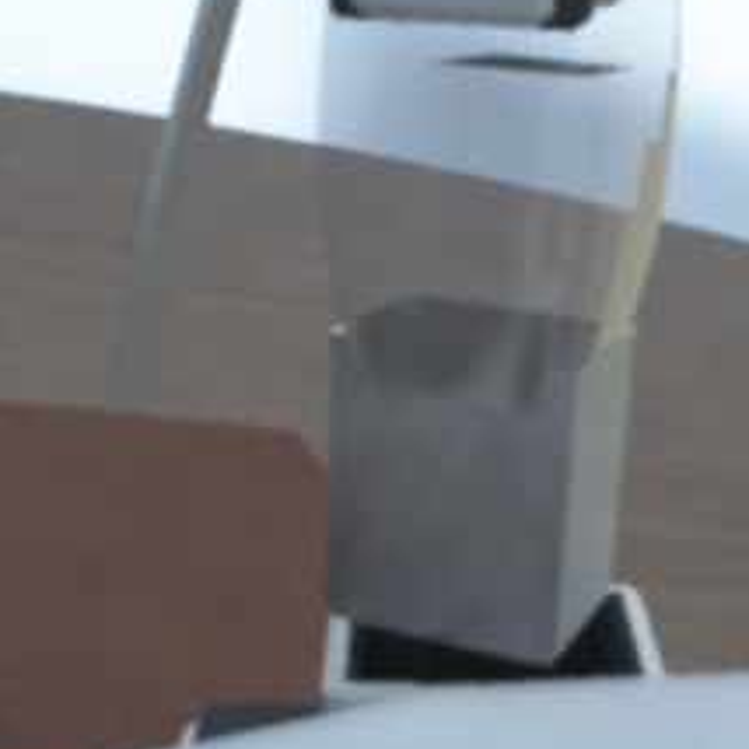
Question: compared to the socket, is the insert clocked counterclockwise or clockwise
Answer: clockwise
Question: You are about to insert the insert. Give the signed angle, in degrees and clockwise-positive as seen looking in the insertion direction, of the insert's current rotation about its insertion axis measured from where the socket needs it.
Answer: +23.9°
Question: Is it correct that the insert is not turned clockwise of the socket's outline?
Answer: No
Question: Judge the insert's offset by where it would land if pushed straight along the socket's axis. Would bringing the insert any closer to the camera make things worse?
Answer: Yes
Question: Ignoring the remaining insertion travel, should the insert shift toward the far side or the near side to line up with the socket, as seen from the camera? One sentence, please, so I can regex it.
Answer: It should shift toward the far side.
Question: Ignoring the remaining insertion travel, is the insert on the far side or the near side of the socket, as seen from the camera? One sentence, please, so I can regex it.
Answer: It is on the near side.
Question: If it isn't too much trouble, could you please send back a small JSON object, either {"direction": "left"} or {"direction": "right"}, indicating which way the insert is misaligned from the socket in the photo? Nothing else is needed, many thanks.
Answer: {"direction": "left"}
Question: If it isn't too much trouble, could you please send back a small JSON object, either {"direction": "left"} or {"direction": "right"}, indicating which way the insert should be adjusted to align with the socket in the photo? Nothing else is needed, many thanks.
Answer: {"direction": "right"}
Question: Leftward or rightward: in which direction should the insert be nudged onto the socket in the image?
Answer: Rightward
